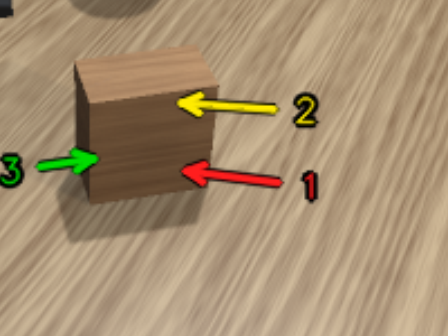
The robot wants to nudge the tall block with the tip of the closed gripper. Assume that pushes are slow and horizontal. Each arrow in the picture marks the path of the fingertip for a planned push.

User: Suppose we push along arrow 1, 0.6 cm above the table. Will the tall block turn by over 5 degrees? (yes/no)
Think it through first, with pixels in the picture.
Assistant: The push goes from (278, 182) to (186, 171).
In the picture, it goes mostly left.
The center of mass is at (142, 125). Projected to the push's height, it's at (140, 164).
The push's line passes through the center of mass.
Pushing left, through the center of mass, slides it with almost no turn.
Answer: no
